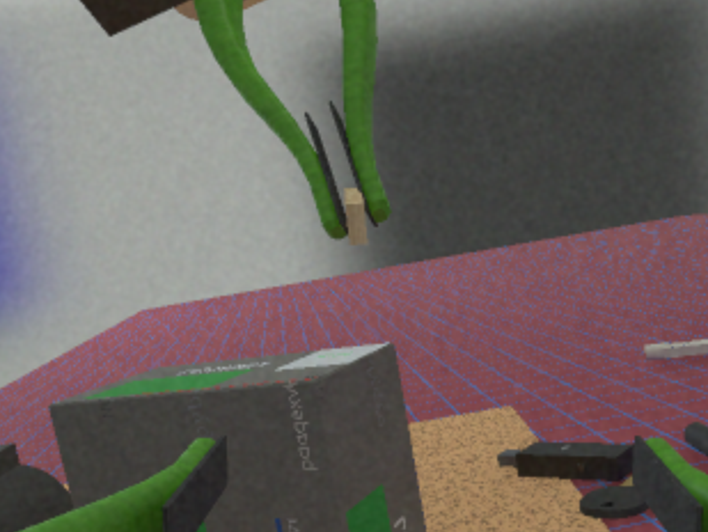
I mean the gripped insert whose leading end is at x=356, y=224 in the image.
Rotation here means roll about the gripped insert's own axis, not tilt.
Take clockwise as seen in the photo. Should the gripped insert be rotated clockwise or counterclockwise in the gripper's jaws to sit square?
Counterclockwise
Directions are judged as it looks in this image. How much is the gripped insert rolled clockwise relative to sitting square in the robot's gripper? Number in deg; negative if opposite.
18
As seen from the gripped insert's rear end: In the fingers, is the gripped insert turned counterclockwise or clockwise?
Counterclockwise
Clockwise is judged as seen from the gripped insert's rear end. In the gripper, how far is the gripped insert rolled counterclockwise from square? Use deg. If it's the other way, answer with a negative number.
18
